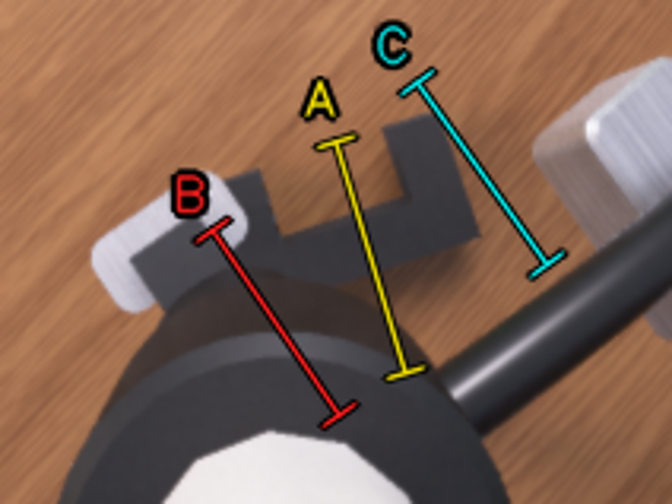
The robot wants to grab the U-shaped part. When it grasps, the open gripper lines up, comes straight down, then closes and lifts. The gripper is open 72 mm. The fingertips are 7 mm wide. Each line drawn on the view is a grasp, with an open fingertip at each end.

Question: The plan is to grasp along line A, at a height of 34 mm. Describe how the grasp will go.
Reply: The fingers miss it, and close on air.
